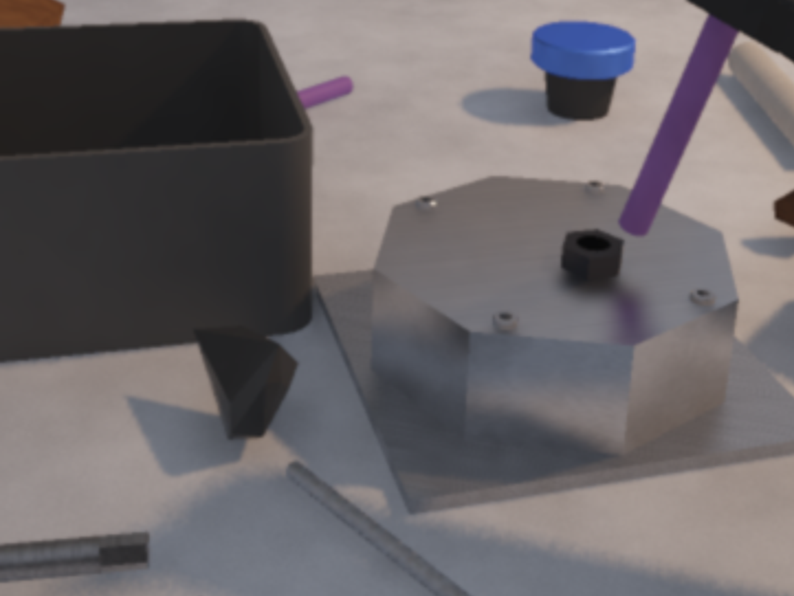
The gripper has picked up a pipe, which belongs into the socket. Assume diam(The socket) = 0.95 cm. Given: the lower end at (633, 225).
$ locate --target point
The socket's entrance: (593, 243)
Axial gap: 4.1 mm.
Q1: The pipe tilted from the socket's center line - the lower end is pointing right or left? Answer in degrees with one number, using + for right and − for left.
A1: -14
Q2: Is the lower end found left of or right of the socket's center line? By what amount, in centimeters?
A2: right, 1.0 cm
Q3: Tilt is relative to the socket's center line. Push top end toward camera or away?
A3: away
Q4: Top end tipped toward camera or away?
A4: toward
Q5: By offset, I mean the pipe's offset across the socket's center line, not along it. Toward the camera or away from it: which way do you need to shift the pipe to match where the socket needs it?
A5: Toward
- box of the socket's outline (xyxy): [575, 235, 611, 251]
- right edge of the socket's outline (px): (611, 245)
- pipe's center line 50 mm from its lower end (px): (699, 76)
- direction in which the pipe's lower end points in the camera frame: [-0.24, 0.80, 0.55]
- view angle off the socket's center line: 64°
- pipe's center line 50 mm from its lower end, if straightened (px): (651, 50)
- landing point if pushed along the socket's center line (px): (632, 239)
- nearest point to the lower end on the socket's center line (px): (594, 229)
